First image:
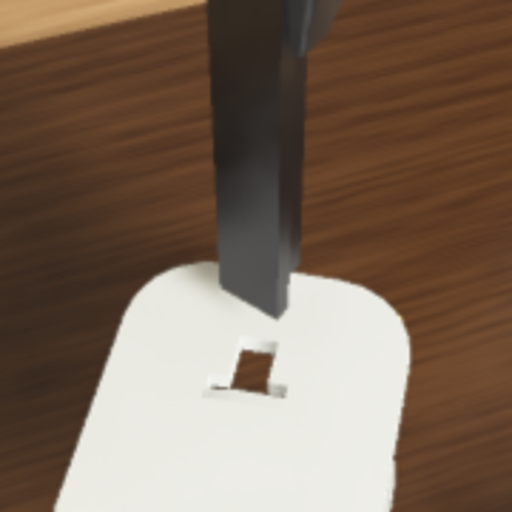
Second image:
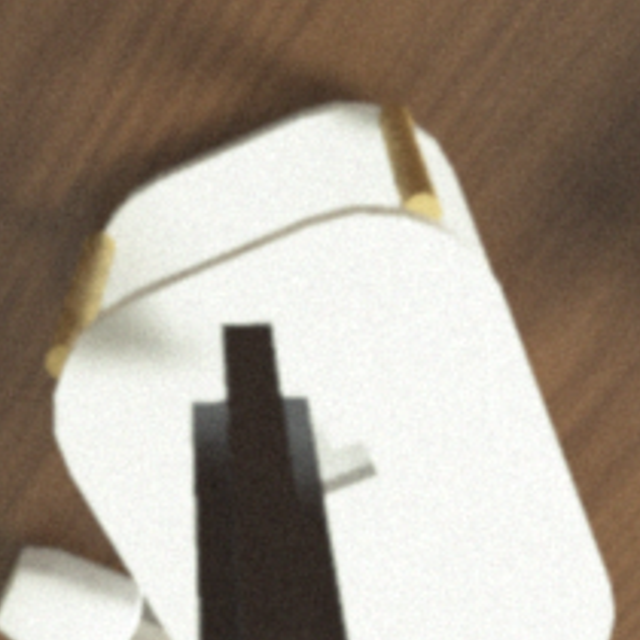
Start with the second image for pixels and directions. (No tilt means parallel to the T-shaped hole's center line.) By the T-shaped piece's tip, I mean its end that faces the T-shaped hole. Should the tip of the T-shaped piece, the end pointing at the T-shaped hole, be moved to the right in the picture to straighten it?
Yes
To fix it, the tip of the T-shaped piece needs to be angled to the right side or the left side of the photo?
It needs to be angled to the right side.
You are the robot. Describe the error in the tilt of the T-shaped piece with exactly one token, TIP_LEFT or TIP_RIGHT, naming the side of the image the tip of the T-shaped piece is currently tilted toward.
TIP_LEFT
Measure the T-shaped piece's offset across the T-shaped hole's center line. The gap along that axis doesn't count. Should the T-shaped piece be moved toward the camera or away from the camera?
away from the camera
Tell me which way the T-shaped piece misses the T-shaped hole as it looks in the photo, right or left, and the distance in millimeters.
Left, 6.3 millimeters
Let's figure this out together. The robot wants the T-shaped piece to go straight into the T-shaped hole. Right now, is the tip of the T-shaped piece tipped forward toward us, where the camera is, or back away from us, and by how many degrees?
Forward toward us, 4 degrees.
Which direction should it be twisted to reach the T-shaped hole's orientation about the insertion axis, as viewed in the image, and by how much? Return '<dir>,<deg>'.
counterclockwise,23
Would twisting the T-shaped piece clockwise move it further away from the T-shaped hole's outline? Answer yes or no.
Yes
